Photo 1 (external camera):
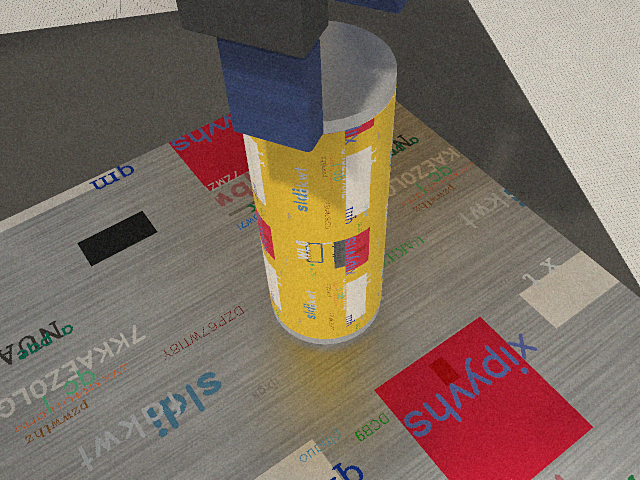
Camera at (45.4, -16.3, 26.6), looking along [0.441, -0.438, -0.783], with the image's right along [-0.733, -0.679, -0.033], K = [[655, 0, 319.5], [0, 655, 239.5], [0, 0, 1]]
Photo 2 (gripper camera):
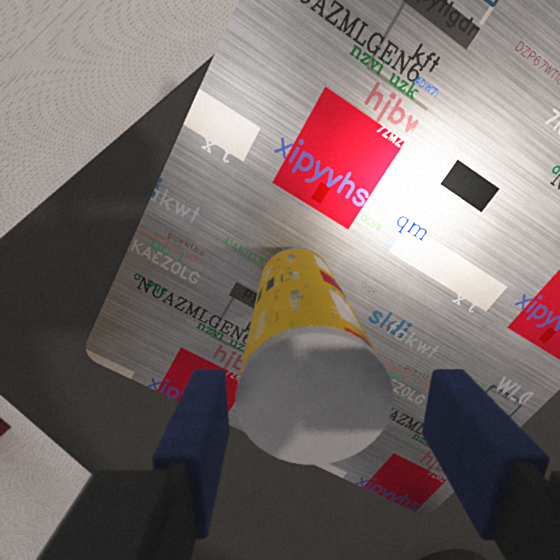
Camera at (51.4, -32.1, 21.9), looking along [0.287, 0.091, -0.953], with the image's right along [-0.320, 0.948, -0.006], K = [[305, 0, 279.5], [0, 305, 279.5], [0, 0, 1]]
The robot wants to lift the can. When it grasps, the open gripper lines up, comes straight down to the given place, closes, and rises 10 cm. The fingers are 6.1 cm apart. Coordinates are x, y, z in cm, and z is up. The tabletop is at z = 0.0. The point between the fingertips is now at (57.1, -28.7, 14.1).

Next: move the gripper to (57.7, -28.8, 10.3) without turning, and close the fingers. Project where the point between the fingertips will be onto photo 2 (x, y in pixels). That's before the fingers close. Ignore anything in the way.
(307, 353)

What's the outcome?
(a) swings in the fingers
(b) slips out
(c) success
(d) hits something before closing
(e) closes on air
c

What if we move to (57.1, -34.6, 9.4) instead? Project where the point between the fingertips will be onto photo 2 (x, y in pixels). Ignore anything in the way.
(186, 293)

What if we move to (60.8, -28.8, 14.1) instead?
(284, 486)
